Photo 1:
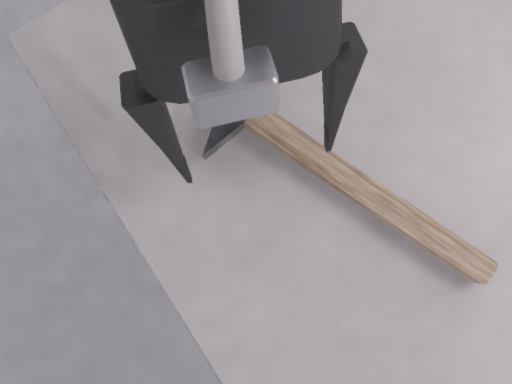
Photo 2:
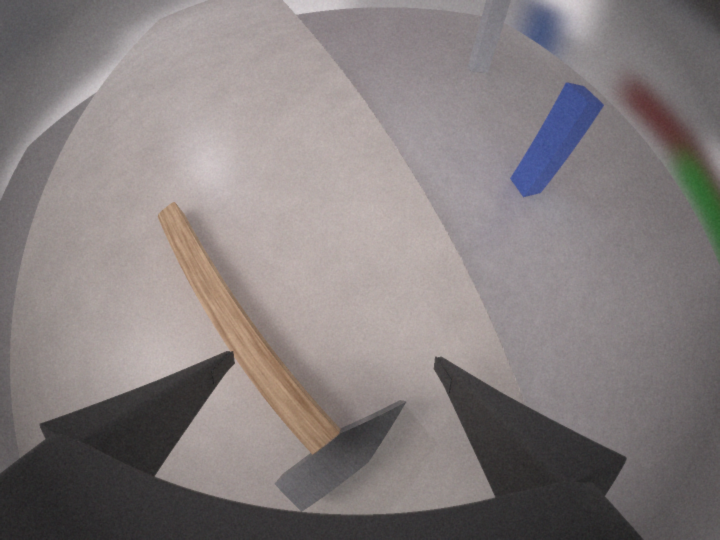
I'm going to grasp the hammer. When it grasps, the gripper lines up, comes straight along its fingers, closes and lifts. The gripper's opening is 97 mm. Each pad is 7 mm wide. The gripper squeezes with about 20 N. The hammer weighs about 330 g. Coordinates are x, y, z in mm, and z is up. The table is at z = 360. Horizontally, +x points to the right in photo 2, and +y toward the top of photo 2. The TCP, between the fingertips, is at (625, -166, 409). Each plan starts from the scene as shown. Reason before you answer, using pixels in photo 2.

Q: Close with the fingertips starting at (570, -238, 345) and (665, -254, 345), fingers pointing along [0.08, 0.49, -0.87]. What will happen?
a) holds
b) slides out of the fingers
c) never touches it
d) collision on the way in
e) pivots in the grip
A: Open fingertips: (258, 464) and (397, 491)
Their height above the table: -15 mm
Way in: a finger hits the table at (248, 484).
Answer: d

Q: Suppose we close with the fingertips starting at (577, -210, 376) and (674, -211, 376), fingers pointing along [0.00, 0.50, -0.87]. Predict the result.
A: Open fingertips: (253, 436) and (420, 441)
Their height above the table: 16 mm
Way in: clear.
The fingers overlap it by 10 mm from their tips.
They meet a corner or a slope.
That's too steep for friction to hold.
Answer: It slips out of the fingers as they lift.

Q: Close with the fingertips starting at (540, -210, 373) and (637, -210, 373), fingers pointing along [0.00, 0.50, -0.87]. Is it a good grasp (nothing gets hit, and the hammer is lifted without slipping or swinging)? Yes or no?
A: Open fingertips: (202, 424) and (356, 442)
Their height above the table: 13 mm
Way in: a finger hits the hammer at (356, 461).
Answer: No

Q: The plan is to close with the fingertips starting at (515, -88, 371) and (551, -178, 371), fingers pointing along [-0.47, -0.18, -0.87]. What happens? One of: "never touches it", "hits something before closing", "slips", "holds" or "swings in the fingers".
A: Open fingertips: (196, 251) and (219, 379)
Their height above the table: 11 mm
Way in: a finger hits the hammer at (199, 245).
Answer: hits something before closing

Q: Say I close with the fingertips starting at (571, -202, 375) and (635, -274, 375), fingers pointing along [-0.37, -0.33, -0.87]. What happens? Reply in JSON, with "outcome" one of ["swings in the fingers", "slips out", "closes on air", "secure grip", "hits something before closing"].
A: Open fingertips: (245, 421) and (354, 536)
Their height above the table: 15 mm
Way in: clear.
The fingers overlap it by 11 mm from their tips.
Width at the pads: 22 mm
Once gripped, the pads press on it head-on.
Weight: about 330 g
Center of mass: (316, 437)
The pads can hold that.
Answer: {"outcome": "secure grip"}

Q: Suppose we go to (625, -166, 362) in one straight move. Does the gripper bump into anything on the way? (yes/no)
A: Path of the gripper's tip: (331, 363) to (337, 369)
Height above the table: 49 mm to 2 mm
After 31 mm, a finger hits the hammer at (254, 368).
Answer: yes
